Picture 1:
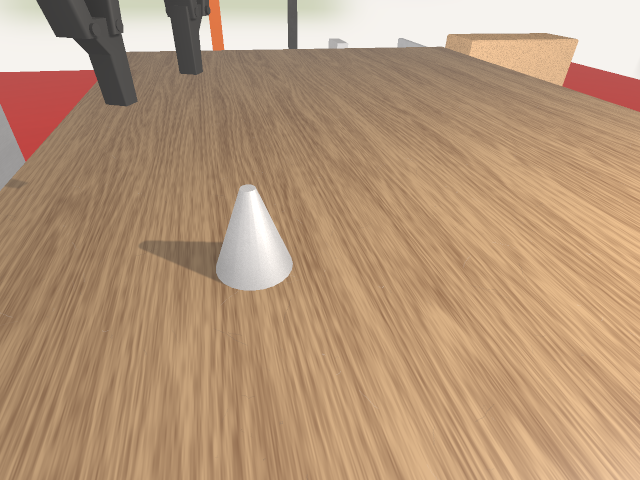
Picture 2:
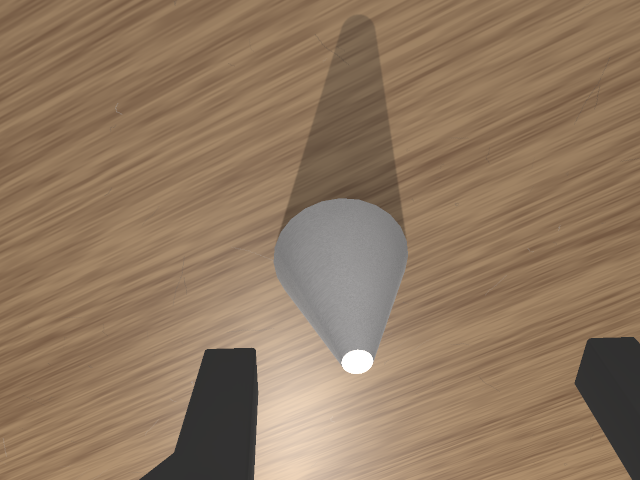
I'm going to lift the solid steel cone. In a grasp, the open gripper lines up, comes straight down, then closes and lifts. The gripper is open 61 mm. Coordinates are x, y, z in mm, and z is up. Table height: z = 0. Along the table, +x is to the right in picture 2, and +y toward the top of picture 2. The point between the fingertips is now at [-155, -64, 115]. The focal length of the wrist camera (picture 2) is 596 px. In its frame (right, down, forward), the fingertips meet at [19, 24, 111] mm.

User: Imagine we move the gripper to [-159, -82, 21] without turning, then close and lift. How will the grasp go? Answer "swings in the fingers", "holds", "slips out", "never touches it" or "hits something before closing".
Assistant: never touches it
